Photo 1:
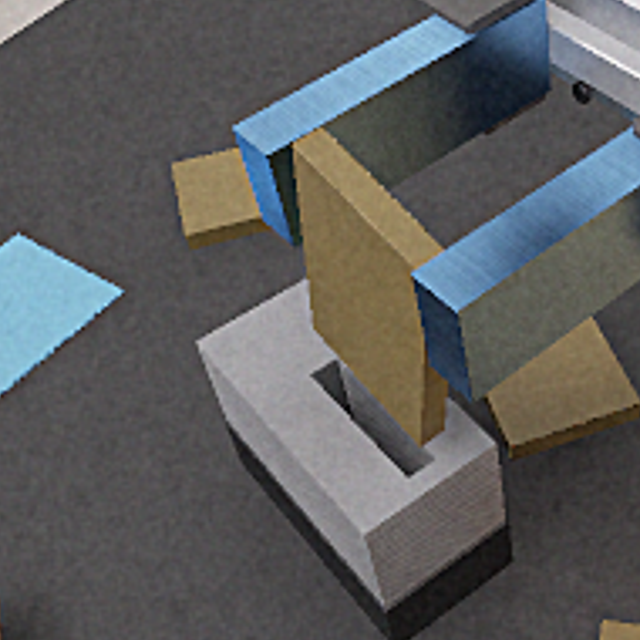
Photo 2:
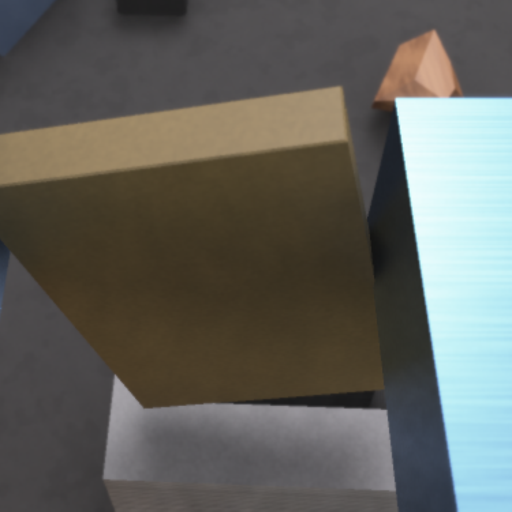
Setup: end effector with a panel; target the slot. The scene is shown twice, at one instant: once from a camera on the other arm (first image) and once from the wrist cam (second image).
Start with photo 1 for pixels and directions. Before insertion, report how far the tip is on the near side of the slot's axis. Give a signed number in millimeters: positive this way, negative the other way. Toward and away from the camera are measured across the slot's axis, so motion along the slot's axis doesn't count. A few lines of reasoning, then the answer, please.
Photo 1: tip at (377, 378), slot at (370, 415)
Photo 2: tip at (266, 378), slot at (266, 382)
Let g be the gap along the axis, d the offset away from photo 1's camera, and s the offset to the right in photo 1
s ≈ 3.1 mm
In photo 1 it looks 7.1 mm out along the axis: 0.63 g + 0.78 d - 0.01 s = 7.1
In photo 2 it looks -0.1 mm across the axis (right is positive): 0.94 d - 0.33 s = -0.1
Solving: g = 10.1 mm, d = 1.0 mm
Answer: -1.0

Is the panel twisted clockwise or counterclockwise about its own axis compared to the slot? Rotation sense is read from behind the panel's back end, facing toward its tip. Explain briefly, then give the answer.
Across its tip, its midline runs from (365, 387) to (389, 370)
Matched to the slot, that would run from (364, 386) to (389, 371)
So it's rolled about 2° counterclockwise
Answer: counterclockwise

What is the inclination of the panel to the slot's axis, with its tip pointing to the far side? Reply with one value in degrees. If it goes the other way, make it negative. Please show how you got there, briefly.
Tip at (377, 378)
50 mm back along its center line: (373, 234)
If it were straight, that would be at (336, 197)
The difference has a component of 38.0 px to the near side
At about 3.81 px/mm, that's 38.0 / 3.81 = 10.0 mm
Its back end leans asin(10.0 / 50) = 12° that way, so its tip points to the far side
Answer: 12

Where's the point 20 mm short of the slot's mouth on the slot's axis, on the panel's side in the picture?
(355, 354)

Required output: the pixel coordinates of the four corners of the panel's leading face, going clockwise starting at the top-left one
(312, 329), (337, 313), (444, 430), (420, 448)

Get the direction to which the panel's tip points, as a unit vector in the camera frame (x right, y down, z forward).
[-0.09, 0.54, 0.84]

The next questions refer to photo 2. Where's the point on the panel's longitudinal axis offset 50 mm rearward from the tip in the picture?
(174, 192)

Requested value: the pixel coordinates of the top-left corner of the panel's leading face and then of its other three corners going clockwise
(146, 367), (390, 346), (395, 389), (144, 409)

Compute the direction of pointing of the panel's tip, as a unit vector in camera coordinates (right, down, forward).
[0.22, 0.58, 0.79]

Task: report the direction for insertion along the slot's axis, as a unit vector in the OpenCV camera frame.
[0.00, 0.59, 0.81]

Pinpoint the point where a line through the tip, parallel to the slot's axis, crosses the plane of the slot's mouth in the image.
(264, 402)

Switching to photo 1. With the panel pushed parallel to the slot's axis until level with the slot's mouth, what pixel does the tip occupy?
(384, 408)

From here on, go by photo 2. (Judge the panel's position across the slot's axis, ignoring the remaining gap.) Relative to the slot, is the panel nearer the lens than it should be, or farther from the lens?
Nearer

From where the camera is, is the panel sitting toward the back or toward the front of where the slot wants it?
front
